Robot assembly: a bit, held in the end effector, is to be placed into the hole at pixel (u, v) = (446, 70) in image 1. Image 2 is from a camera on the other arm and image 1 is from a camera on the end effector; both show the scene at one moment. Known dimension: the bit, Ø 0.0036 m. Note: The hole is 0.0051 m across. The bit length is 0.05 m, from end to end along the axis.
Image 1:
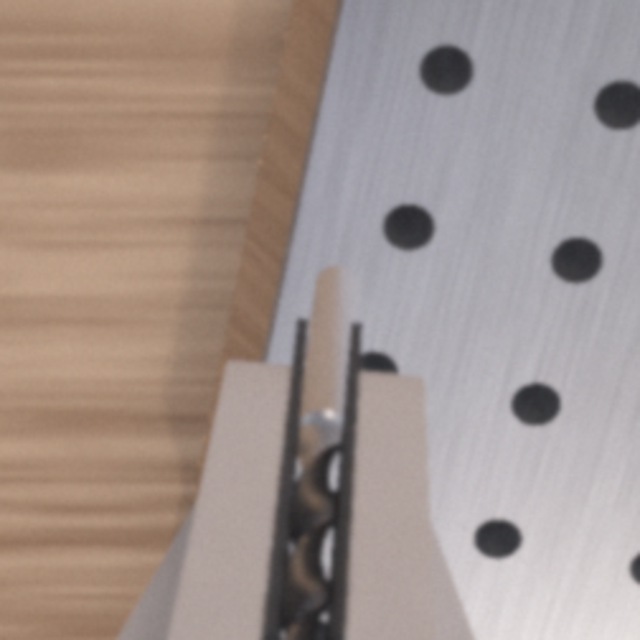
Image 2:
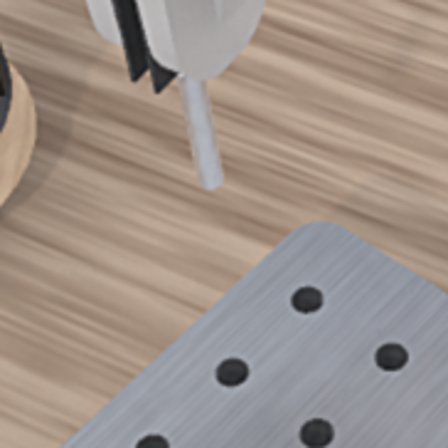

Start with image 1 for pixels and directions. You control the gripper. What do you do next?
Move the bit 8.9 mm to the right and 6.5 mm toward the viewer. Then slide it straight in.
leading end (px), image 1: [337, 282]
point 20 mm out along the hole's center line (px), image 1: [448, 161]
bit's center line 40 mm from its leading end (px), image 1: [308, 582]
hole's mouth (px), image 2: [307, 299]
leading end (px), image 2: [211, 180]
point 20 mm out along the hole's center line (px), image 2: [296, 216]
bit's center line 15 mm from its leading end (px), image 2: [196, 106]
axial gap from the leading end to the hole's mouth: 29.9 mm
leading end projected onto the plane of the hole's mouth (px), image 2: [235, 308]
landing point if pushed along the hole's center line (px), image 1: [349, 132]
